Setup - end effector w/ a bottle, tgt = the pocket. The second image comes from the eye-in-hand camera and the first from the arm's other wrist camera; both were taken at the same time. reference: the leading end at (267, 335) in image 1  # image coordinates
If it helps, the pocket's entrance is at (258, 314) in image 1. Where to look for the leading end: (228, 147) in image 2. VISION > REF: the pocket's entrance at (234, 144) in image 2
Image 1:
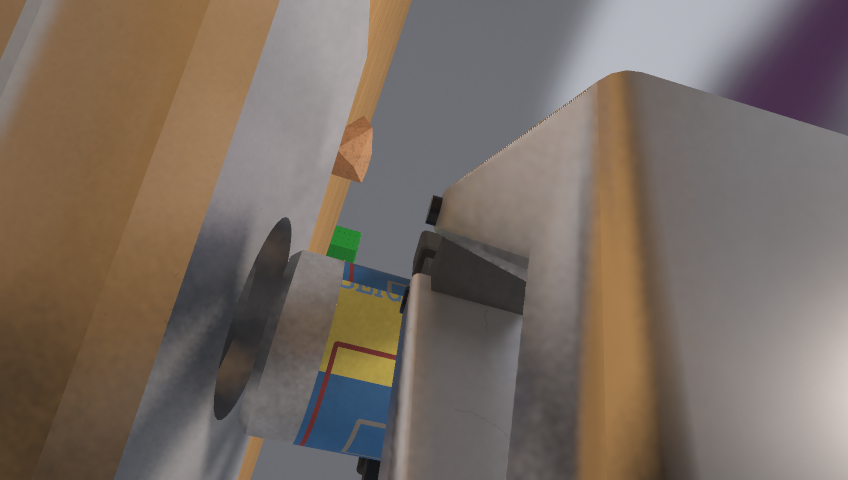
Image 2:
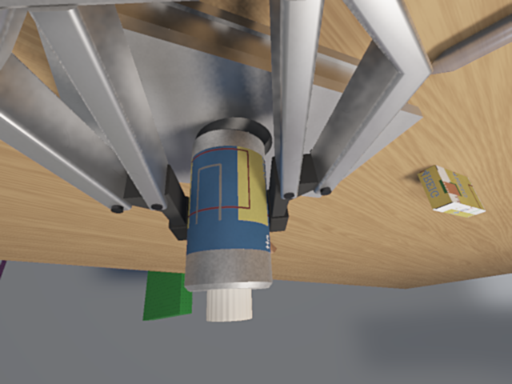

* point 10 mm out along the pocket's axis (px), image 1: (303, 325)
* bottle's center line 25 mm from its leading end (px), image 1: (378, 361)
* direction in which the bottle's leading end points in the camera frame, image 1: [-0.93, -0.28, -0.22]
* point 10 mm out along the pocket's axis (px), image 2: (235, 159)
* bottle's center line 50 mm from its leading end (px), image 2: (229, 236)
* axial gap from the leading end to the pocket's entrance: 0.32 cm
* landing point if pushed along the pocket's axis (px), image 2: (228, 142)
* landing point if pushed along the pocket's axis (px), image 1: (252, 331)
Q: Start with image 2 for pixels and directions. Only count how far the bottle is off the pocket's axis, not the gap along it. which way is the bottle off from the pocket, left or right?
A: left
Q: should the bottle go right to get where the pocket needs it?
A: yes
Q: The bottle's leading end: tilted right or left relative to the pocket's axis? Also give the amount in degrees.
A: right, 2 degrees
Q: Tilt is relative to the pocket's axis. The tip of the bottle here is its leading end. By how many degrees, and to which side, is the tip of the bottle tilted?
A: 2° to the right
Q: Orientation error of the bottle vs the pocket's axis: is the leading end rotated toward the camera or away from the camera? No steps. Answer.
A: toward
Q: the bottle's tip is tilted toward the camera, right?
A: yes
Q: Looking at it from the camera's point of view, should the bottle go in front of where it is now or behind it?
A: behind
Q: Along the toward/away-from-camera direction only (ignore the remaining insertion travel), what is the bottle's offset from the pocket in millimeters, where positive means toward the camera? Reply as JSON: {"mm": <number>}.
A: {"mm": 2.0}
